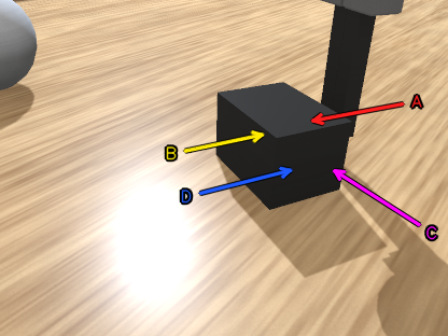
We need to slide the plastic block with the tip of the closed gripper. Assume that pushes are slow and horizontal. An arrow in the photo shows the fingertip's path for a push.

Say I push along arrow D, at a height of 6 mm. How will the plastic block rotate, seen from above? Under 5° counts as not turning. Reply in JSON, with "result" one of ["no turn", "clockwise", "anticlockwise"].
{"result": "anticlockwise"}

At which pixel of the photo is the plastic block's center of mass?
(277, 140)

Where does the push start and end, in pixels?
From (200, 193) to (290, 170)
